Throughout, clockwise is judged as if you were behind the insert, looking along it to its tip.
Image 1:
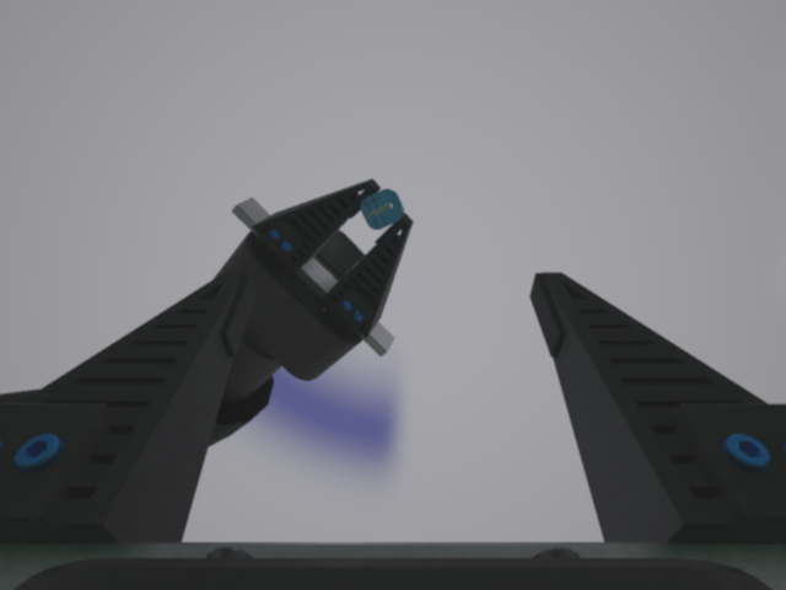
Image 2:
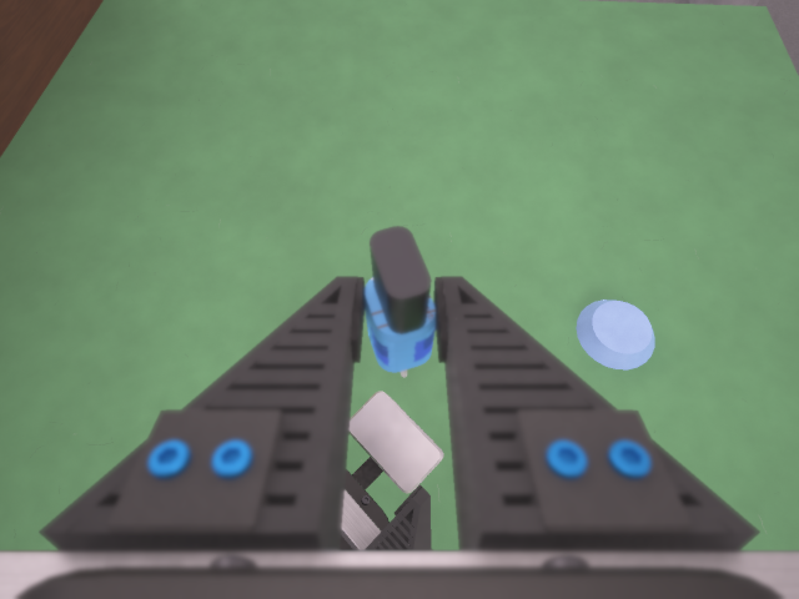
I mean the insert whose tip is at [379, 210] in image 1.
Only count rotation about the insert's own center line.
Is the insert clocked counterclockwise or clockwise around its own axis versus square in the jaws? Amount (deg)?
counterclockwise, 19 degrees
